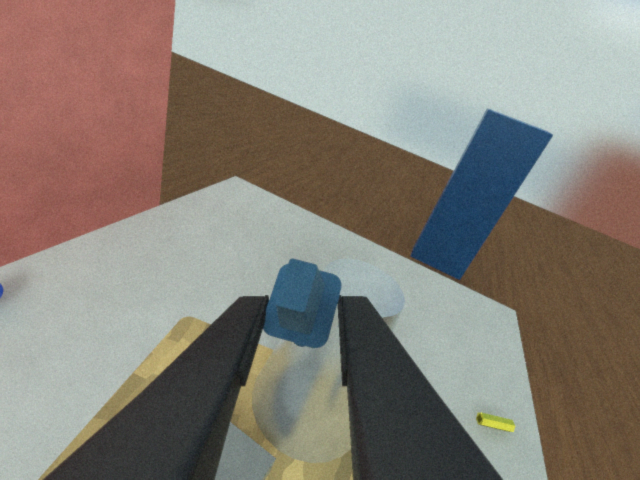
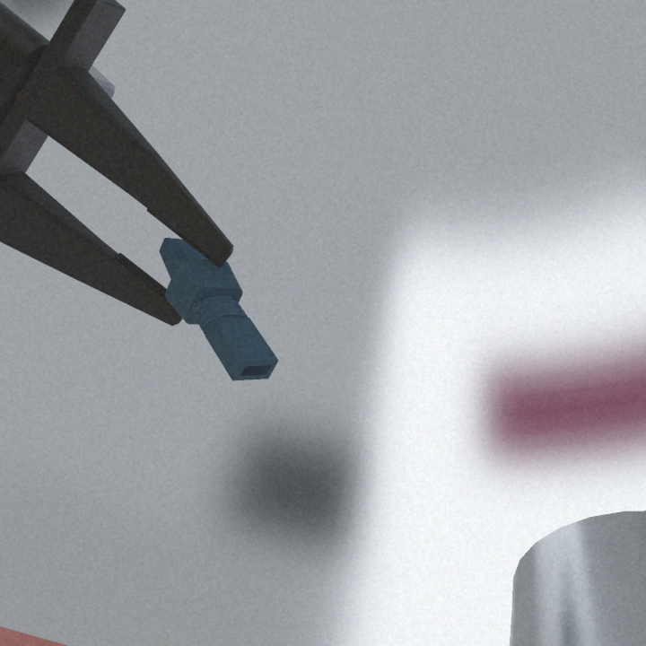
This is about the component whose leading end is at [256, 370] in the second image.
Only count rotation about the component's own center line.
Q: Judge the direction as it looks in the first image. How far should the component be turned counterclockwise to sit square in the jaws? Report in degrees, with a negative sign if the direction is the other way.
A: 15
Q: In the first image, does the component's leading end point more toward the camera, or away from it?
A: Away
